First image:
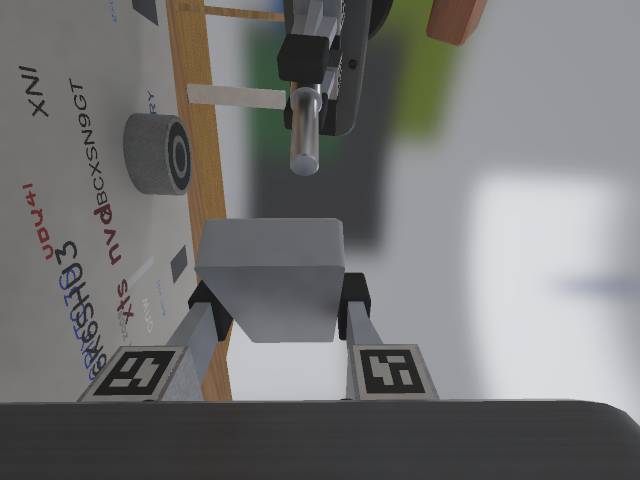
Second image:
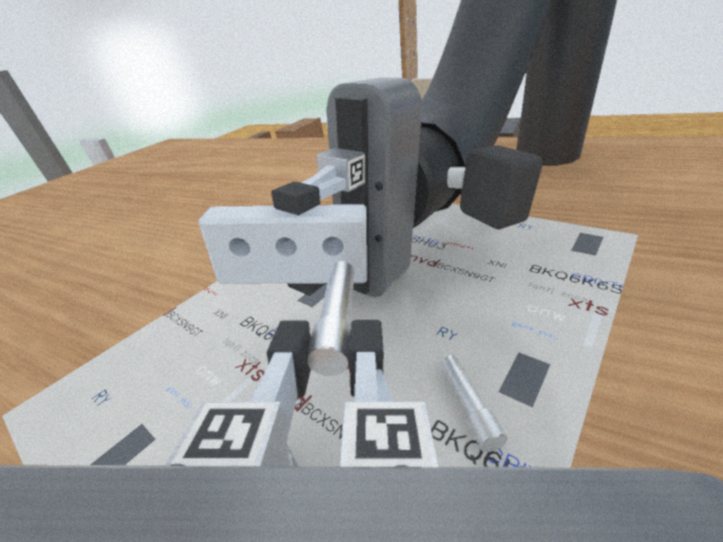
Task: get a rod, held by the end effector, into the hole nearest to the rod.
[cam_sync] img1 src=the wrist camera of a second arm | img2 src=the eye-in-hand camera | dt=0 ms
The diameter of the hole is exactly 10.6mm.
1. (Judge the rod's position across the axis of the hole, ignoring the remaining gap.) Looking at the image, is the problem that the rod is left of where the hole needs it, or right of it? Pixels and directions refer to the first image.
It's right of it.

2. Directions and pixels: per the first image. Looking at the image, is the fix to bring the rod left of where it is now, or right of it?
The fix is to bring it left.

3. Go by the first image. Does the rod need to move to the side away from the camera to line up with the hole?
Yes

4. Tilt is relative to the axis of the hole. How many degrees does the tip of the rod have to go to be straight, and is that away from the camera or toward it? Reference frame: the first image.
1.9°, away from the camera
